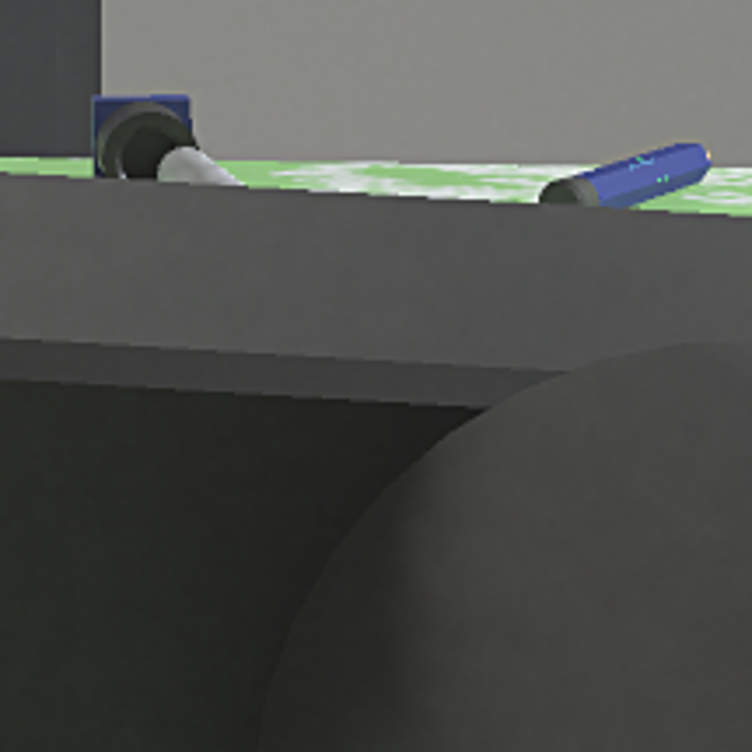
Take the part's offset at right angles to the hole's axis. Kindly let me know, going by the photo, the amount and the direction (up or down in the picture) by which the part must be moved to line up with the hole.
Down, 3.1 mm
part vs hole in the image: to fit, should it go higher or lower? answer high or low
low
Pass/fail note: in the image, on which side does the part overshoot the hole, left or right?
Right
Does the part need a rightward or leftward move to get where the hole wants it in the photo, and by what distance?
Leftward, 1.4 mm
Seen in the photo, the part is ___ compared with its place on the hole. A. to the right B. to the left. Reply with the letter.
A
